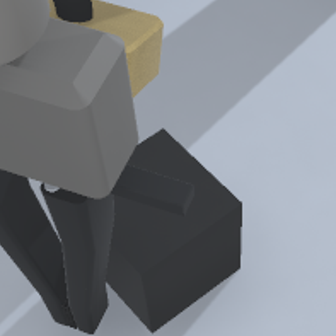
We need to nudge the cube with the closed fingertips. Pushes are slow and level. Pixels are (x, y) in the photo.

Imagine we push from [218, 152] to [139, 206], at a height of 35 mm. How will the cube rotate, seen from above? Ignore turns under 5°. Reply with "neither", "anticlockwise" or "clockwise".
anticlockwise
